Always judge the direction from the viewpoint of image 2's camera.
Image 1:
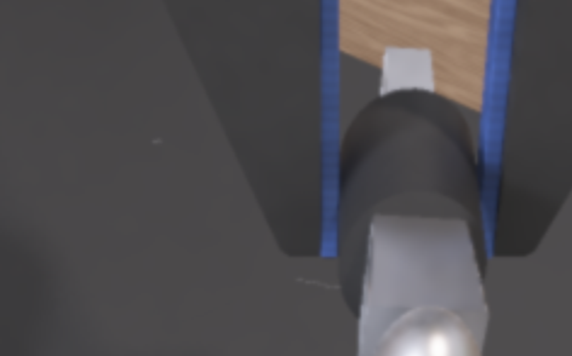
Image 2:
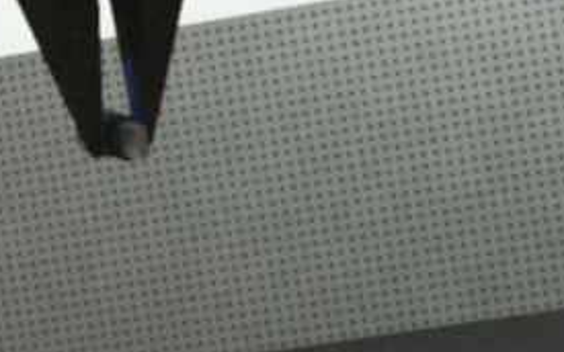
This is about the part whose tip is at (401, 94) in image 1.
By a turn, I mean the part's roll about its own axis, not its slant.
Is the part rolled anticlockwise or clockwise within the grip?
anticlockwise
